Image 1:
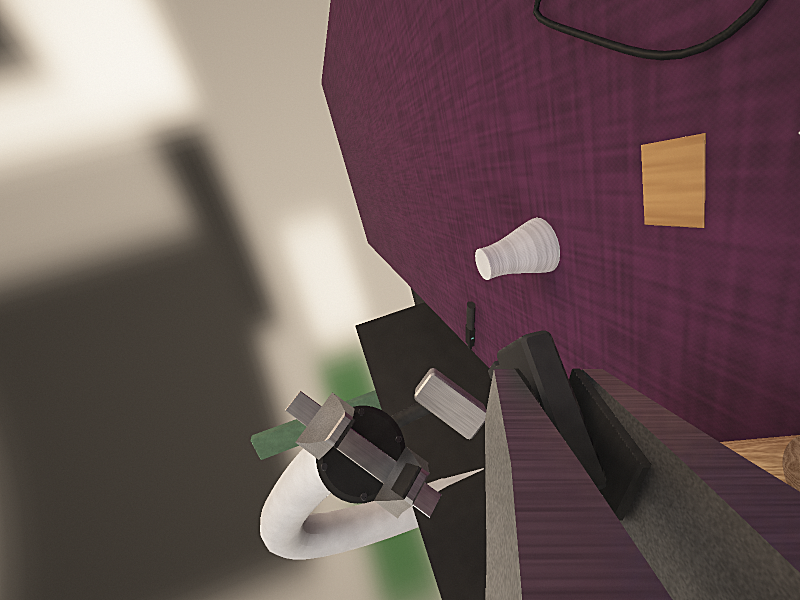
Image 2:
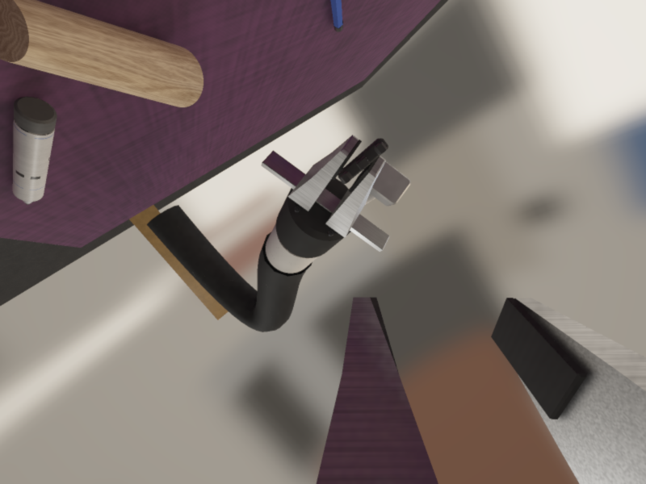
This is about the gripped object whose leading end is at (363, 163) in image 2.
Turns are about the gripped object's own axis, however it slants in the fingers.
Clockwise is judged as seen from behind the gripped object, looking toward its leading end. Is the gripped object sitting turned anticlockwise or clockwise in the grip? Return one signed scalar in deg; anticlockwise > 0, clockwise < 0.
14
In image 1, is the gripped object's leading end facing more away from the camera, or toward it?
Away
